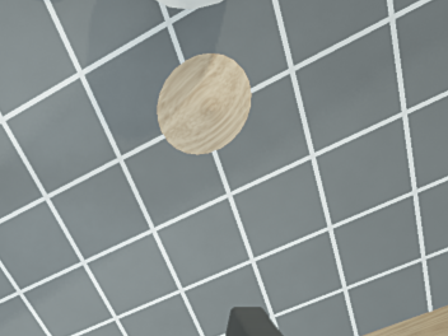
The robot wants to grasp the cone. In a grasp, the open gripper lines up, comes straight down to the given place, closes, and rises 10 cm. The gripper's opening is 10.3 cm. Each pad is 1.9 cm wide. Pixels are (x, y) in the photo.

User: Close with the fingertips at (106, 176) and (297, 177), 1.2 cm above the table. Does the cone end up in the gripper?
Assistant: No
